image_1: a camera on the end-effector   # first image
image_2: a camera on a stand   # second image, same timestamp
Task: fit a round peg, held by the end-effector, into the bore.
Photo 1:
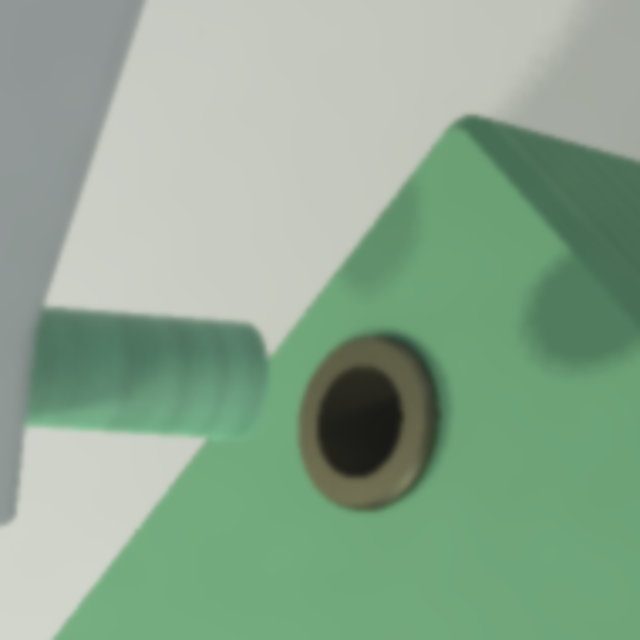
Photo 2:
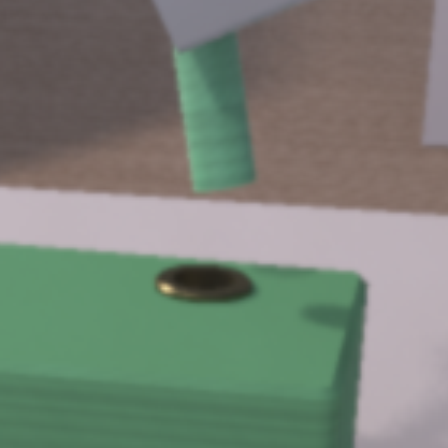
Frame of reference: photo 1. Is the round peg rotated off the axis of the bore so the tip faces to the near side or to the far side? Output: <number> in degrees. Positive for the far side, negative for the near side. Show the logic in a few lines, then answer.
If it were straight, the round peg would be seen about 48° from end-on
It's seen about 63° from end-on
Its rear end leans 63 - 48 = 15° to the far side, so its tip points to the near side
Answer: -15

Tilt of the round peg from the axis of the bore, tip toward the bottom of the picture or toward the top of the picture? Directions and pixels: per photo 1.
up

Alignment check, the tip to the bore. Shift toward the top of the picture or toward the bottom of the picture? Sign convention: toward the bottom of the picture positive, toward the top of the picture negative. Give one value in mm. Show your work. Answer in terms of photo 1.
Tip at (240, 380), bore at (358, 421)
Gap along the axis ≈ 14.3 mm
Pushed straight in, it lands at (374, 402)
Its miss has a component of 21.6 px toward the top of the picture
Scale that way ≈ 12.5 px/mm
Offset = 21.6 / 12.5 = 1.7 mm
Answer: 1.7
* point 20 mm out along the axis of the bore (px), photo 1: (167, 392)
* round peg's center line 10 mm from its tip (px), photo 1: (117, 372)
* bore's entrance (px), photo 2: (204, 278)
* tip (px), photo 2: (225, 184)
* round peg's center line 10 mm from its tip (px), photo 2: (215, 115)
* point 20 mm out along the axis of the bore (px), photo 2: (212, 145)
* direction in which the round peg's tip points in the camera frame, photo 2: [0.17, 0.95, 0.26]
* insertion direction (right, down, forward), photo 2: [0.00, 0.89, 0.45]
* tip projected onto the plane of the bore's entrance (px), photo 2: (219, 280)

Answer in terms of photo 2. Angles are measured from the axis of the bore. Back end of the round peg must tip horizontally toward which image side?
Right

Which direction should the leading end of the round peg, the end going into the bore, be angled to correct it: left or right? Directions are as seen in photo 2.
left
